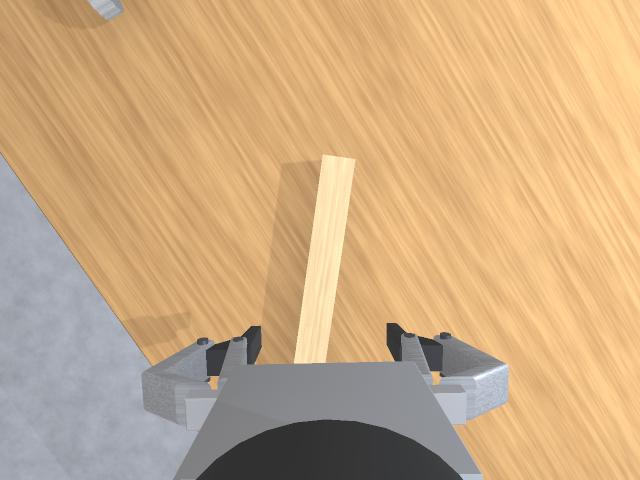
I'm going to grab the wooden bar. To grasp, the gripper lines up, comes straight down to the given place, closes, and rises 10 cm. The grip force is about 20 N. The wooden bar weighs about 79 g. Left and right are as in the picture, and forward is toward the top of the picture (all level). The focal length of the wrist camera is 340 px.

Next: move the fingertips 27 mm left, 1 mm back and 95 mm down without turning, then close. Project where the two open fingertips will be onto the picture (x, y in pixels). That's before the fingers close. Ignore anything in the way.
[247, 291] and [327, 289]

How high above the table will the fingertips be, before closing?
19 mm

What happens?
A finger hits the wooden bar on the way in.

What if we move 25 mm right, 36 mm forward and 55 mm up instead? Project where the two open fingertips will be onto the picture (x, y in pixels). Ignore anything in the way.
[307, 291] and [498, 287]

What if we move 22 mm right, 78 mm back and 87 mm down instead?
[310, 391] and [390, 390]

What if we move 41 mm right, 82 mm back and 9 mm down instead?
[341, 474] and [455, 472]

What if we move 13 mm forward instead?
[260, 310] and [386, 307]

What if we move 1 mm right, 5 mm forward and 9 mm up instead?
[260, 332] and [392, 330]

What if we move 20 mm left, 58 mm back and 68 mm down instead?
[250, 380] and [337, 378]

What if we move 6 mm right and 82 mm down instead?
[289, 294] and [373, 292]

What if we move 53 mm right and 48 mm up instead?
[387, 387] and [562, 384]
